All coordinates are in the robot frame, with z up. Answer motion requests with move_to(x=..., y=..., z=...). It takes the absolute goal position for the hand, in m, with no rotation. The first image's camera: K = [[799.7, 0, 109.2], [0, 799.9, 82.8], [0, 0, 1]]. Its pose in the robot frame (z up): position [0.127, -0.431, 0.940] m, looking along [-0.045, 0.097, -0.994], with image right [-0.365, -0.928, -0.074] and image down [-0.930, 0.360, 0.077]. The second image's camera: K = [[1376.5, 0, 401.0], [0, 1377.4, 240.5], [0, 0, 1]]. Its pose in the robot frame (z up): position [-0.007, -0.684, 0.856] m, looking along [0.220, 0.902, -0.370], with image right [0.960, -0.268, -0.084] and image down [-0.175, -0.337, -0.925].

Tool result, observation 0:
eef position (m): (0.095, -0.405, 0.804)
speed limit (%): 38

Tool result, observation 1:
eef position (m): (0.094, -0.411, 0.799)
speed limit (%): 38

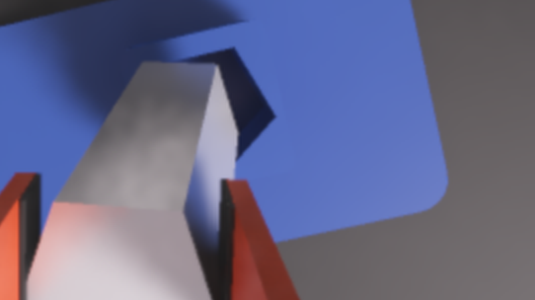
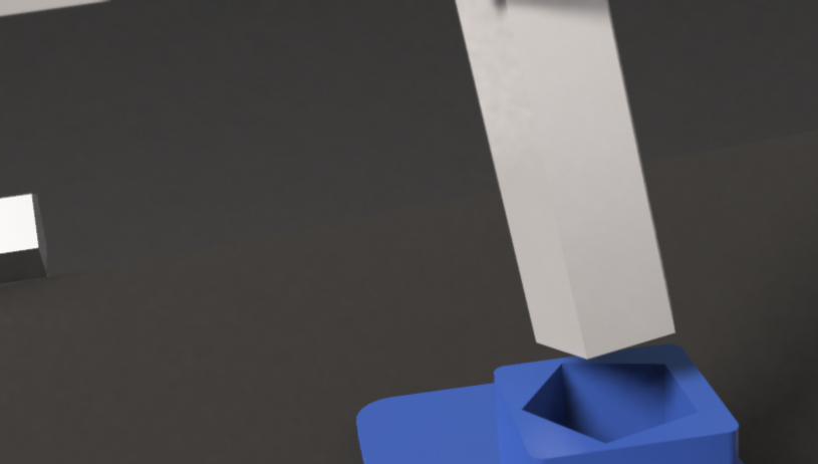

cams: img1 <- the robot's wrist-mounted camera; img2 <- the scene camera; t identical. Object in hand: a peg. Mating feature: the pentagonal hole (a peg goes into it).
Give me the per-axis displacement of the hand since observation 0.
(-0.001, -0.006, -0.005)
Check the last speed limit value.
38%
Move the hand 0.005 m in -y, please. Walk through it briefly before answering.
Now at (0.094, -0.411, 0.799)
Move by (0.000, -0.005, 0.000)
x: 0.094 + 0.000 = 0.094
y: -0.411 - 0.005 = -0.416
z: 0.799 + 0.000 = 0.799
So: move_to(x=0.094, y=-0.416, z=0.799)
